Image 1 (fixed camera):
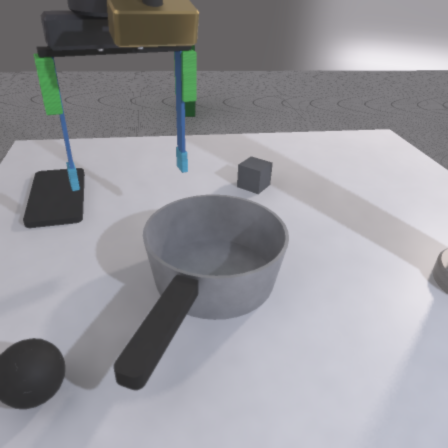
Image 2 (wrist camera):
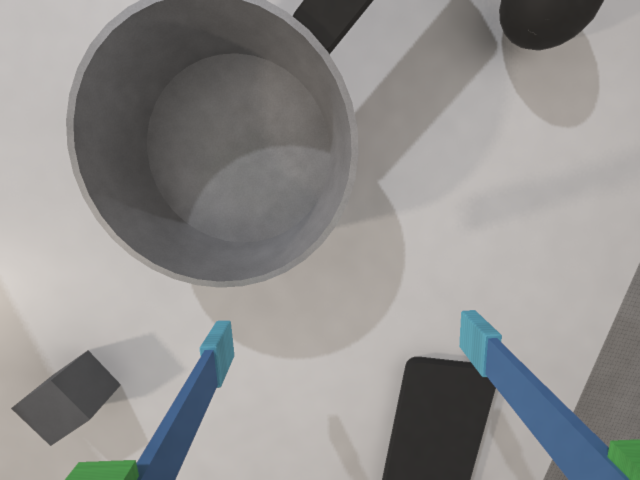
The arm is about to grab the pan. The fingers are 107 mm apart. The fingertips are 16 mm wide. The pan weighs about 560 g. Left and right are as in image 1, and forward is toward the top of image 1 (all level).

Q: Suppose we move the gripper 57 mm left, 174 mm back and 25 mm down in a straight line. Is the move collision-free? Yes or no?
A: Yes
